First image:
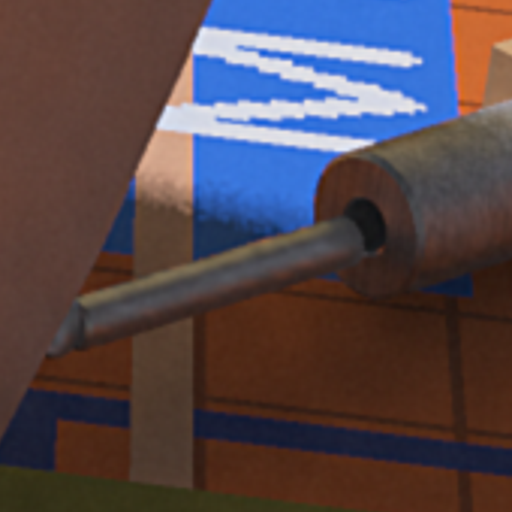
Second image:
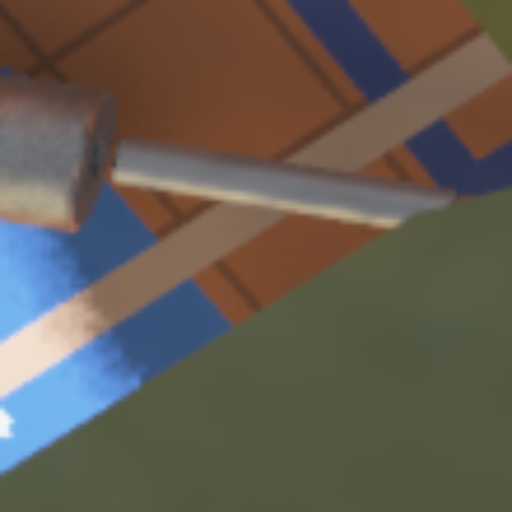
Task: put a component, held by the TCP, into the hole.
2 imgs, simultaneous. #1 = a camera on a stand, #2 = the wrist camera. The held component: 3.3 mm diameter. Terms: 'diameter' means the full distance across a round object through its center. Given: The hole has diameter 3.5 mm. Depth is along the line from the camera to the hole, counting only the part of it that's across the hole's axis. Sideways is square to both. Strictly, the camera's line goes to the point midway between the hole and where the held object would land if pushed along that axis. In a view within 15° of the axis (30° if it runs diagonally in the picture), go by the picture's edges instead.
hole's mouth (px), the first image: [364, 226]
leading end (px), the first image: [348, 240]
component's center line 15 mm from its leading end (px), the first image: [183, 292]
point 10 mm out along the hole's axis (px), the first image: [256, 261]
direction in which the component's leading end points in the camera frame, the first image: [0.75, -0.18, 0.64]
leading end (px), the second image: [117, 158]
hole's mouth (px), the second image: [95, 161]
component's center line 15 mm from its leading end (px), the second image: [320, 192]
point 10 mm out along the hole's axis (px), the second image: [232, 182]
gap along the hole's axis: 1.3 mm
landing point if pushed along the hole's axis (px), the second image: [98, 156]
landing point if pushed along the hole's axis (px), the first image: [362, 235]
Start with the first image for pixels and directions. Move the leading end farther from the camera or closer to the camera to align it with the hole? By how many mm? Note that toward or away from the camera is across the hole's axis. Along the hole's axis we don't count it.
0.4 mm closer
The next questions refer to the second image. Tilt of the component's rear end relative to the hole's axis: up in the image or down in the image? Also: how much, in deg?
0°
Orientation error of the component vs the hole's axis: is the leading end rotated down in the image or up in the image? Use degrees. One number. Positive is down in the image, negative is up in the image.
0
